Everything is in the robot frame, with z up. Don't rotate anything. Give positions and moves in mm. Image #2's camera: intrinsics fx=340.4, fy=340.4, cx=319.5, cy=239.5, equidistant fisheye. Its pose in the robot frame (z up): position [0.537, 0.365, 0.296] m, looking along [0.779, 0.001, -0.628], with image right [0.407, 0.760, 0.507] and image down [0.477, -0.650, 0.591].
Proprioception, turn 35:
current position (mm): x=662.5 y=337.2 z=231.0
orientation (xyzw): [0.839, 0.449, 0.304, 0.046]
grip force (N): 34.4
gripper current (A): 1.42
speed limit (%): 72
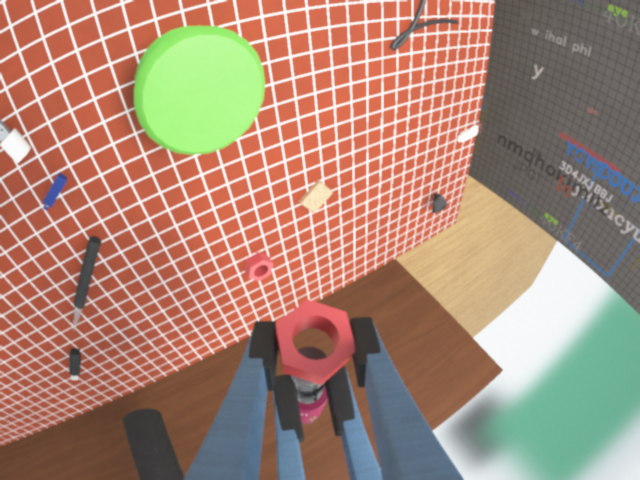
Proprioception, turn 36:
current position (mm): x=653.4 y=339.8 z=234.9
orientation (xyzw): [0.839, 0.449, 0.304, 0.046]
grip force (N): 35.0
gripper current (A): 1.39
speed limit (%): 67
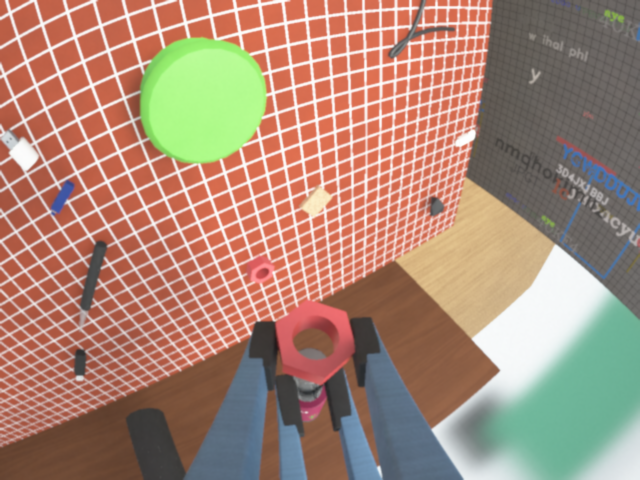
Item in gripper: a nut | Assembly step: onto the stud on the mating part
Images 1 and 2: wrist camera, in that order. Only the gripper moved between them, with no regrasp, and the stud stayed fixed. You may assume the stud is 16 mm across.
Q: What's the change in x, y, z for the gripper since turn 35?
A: x=-9.1 y=2.6 z=3.9

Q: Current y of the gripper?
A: 339.8 mm
